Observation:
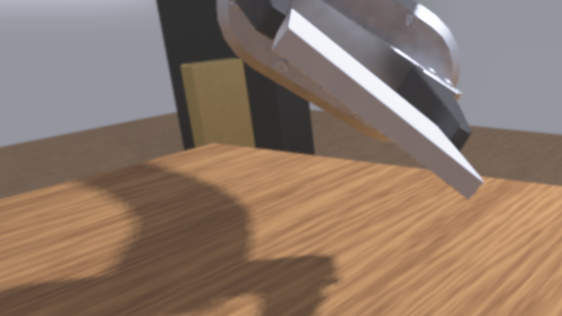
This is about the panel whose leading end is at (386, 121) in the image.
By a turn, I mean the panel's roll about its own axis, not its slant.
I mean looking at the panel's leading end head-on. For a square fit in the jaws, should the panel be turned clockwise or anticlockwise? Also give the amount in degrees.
7° anticlockwise
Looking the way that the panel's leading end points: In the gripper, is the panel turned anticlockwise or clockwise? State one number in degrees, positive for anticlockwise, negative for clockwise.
7
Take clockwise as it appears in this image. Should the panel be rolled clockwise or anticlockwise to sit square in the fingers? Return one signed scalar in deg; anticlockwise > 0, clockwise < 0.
7
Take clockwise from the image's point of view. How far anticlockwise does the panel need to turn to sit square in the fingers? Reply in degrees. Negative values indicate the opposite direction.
7
